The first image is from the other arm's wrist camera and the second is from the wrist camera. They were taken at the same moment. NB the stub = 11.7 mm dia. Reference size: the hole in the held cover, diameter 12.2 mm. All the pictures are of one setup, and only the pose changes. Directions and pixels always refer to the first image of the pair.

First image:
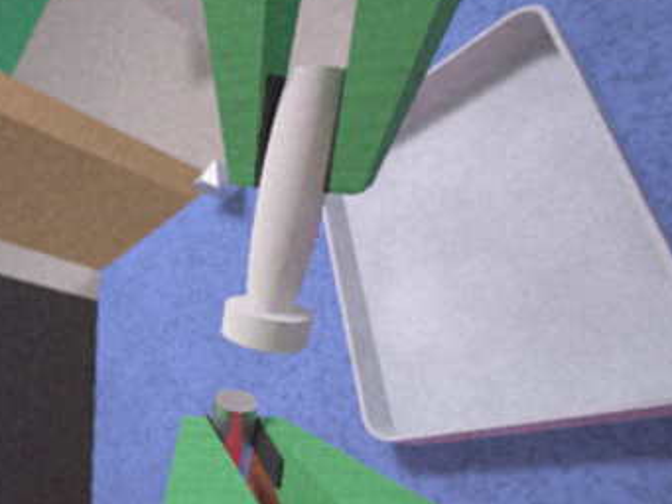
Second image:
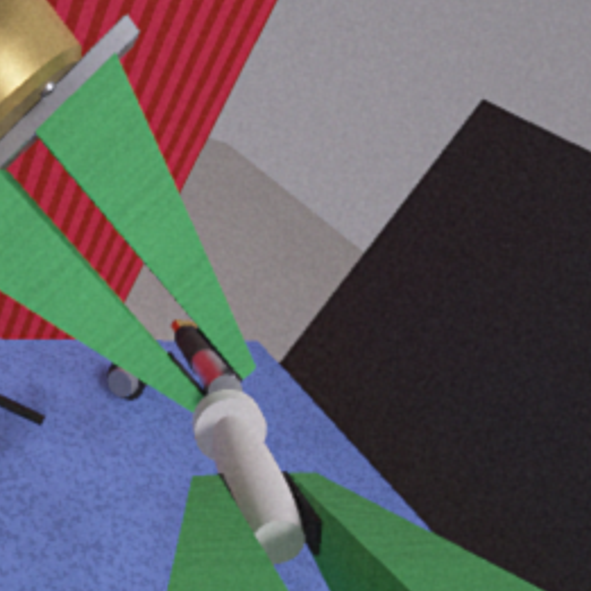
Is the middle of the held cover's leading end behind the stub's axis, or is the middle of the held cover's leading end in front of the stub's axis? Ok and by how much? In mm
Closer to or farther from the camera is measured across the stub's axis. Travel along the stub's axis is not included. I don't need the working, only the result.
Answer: behind, 2.7 mm
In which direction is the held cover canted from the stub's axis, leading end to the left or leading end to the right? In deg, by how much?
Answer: left, 3 degrees
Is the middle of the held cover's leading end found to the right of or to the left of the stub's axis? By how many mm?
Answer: right, 4.7 mm
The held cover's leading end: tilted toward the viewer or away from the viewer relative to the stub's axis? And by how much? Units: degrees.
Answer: toward, 4 degrees
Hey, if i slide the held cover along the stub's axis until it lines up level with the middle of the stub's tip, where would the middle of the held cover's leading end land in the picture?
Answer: (254, 398)

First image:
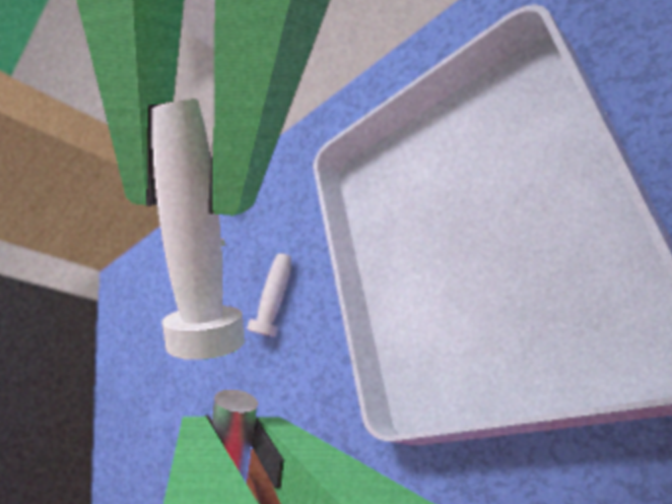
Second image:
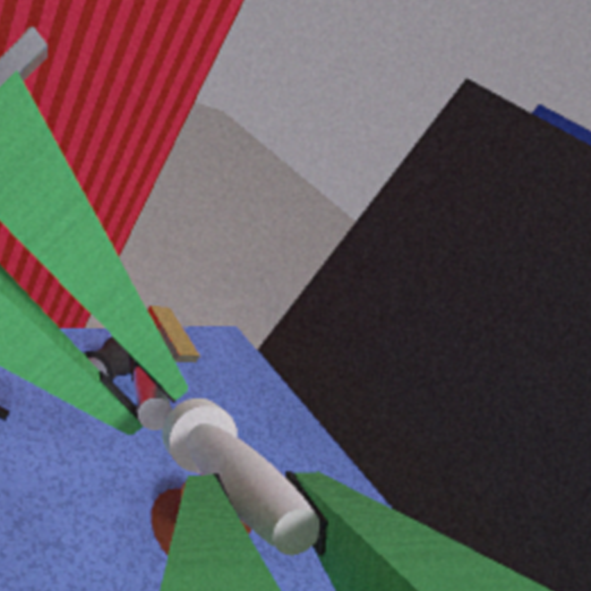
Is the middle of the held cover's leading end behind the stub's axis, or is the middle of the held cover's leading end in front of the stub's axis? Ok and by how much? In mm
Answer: behind, 5.4 mm
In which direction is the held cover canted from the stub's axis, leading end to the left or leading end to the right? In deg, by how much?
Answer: right, 12 degrees
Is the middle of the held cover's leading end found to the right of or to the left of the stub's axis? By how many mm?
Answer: left, 9.8 mm
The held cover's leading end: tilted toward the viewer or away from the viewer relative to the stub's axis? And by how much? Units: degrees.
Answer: toward, 3 degrees
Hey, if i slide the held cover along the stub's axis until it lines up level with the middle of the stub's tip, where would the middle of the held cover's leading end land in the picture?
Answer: (201, 385)
